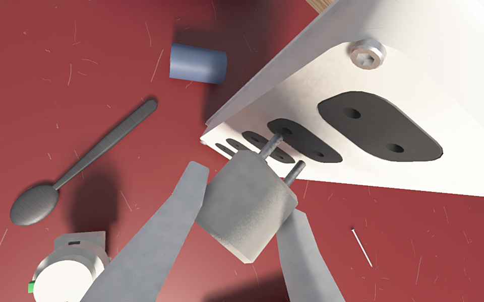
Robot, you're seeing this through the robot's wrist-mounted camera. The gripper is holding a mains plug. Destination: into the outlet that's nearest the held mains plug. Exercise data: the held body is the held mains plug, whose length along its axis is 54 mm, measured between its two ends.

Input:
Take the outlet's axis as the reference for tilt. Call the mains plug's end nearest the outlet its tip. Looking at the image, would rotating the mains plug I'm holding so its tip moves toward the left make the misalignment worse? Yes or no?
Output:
No
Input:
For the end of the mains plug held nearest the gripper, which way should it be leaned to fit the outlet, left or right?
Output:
right
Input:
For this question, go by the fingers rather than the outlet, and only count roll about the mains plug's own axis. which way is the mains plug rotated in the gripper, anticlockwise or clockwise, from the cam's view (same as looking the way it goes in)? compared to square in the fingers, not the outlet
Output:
clockwise
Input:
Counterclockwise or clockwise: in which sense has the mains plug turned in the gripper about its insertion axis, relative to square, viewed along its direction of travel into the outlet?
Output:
Clockwise
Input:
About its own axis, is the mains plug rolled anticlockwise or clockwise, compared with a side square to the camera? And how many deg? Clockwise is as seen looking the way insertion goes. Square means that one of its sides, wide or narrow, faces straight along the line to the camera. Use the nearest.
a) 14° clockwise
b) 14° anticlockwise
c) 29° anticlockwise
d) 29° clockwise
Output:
d
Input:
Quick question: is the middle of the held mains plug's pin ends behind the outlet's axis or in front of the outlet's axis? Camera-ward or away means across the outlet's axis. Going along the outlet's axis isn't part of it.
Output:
behind
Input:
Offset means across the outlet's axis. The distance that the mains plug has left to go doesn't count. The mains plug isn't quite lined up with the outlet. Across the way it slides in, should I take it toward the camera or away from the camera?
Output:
toward
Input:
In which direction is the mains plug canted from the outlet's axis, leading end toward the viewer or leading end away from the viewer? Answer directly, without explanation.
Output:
away
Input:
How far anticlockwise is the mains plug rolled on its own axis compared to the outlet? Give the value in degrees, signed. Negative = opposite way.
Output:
-10
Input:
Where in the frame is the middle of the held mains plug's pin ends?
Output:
[292, 148]
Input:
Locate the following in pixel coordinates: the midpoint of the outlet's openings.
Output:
[303, 142]
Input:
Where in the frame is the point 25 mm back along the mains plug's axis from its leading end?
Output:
[259, 188]
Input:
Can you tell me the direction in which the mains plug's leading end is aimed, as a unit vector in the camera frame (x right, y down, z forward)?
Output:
[0.65, -0.72, 0.24]
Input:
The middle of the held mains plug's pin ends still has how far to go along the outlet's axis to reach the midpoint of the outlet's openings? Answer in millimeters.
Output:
3.2 mm
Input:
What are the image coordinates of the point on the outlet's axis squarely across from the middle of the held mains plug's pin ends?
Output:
[299, 148]
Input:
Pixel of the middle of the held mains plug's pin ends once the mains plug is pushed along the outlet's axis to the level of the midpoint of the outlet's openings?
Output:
[295, 143]
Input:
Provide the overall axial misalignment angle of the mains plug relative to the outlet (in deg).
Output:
11
